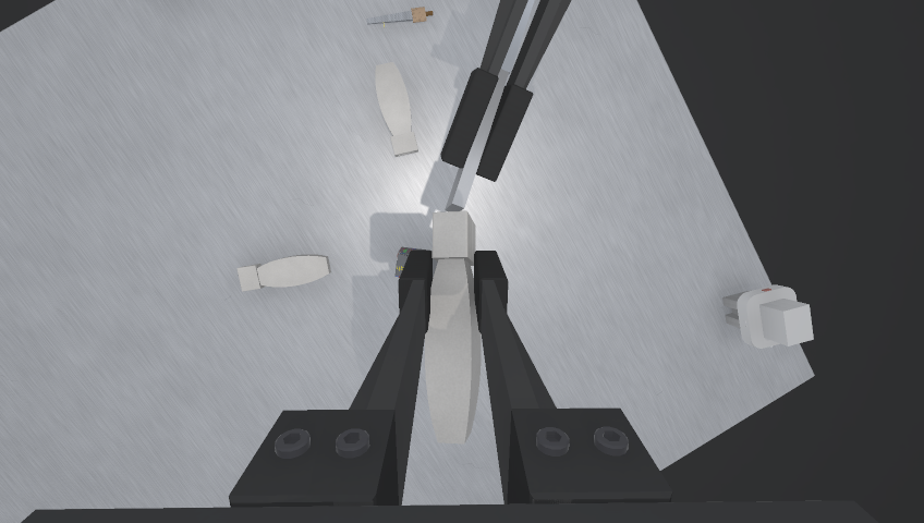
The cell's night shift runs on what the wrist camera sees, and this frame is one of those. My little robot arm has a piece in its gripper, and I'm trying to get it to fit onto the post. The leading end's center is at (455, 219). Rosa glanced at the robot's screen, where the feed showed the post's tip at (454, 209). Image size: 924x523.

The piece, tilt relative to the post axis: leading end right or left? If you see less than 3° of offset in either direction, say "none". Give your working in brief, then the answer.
Leading end at (455, 219)
50 mm back along its center line: (455, 342)
If it were straight, that would be at (416, 336)
The difference has a component of 38.3 px right
At about 2.52 px/mm, that's 38.3 / 2.52 = 15.2 mm
Its rear end leans asin(15.2 / 50) = 18° that way, so its leading end points left
Final answer: Left
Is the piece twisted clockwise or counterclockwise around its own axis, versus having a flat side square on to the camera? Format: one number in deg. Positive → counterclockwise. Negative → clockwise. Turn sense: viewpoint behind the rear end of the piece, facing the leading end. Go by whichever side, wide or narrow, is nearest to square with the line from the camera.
10
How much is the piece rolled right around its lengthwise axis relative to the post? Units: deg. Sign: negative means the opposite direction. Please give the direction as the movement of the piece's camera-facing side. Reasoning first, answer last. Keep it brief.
Across its leading end, its midline runs from (438, 219) to (471, 218)
Matched to the post, that would run from (438, 218) to (471, 220)
So it's rolled about 24° left
Final answer: -24
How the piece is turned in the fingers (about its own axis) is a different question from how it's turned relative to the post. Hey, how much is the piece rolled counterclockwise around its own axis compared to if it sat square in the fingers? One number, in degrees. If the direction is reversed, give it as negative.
11
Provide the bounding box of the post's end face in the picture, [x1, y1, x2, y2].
[444, 203, 464, 214]
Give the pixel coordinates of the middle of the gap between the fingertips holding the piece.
(453, 273)
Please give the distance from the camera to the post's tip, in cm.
17.3 cm
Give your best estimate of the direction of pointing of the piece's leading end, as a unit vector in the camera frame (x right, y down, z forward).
[0.00, -0.99, 0.15]
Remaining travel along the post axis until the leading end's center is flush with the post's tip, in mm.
3.8 mm
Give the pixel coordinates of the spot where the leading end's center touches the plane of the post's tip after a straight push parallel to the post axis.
(458, 210)
